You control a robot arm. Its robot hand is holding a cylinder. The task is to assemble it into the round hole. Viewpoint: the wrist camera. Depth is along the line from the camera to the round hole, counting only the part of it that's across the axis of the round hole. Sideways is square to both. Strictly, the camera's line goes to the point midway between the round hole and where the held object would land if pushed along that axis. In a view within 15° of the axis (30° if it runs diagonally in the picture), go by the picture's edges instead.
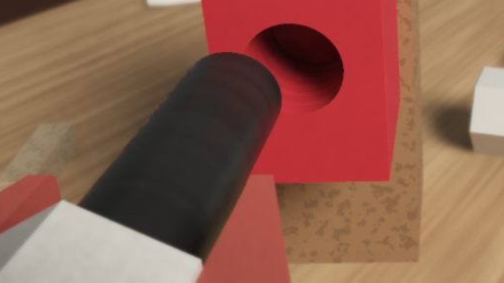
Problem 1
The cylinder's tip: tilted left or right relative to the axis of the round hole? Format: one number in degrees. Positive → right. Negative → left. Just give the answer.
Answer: 1.4
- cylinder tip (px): [232, 96]
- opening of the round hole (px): [293, 69]
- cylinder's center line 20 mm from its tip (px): [184, 170]
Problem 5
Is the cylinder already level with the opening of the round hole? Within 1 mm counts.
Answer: no
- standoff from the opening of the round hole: 9.5 mm
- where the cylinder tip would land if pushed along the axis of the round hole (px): [248, 69]
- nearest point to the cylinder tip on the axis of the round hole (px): [280, 97]
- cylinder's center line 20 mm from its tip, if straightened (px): [188, 172]
